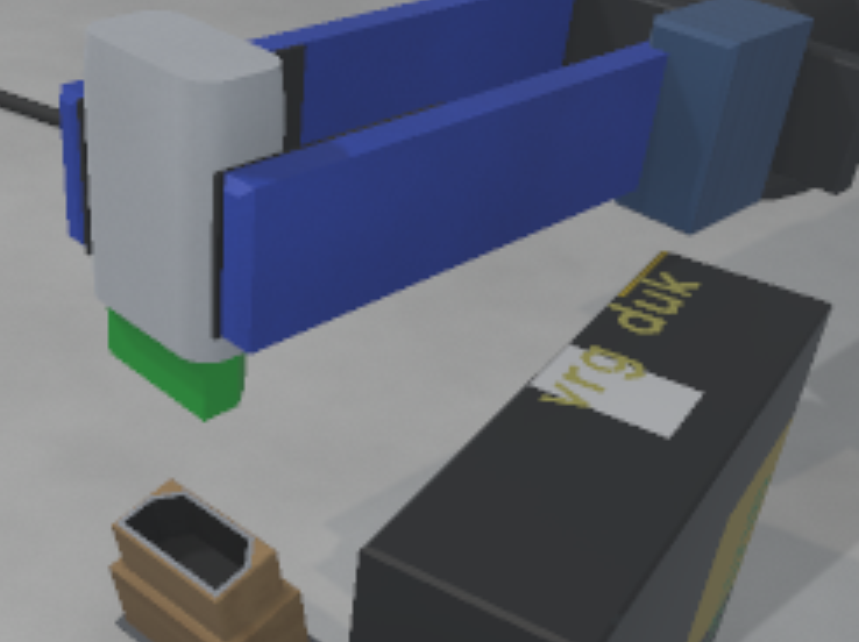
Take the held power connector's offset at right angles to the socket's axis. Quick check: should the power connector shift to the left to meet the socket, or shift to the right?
It should shift to the left.
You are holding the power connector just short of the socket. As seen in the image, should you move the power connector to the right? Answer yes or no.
No
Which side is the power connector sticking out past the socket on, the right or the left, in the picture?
right
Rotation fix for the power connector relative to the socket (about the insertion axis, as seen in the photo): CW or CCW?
CCW
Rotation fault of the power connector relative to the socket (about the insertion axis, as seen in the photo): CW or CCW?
CW
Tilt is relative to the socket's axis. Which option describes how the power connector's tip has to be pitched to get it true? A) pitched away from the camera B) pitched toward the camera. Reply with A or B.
A
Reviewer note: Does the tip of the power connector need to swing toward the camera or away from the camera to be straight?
The tip needs to swing 7° away from the camera.
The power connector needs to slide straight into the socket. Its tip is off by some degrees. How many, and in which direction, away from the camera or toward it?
7 degrees, toward the camera.
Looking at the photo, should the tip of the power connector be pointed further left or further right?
It should be pointed further right.
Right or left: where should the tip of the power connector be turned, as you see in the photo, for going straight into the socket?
right
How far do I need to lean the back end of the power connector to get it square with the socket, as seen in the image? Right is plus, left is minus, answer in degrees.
-11°
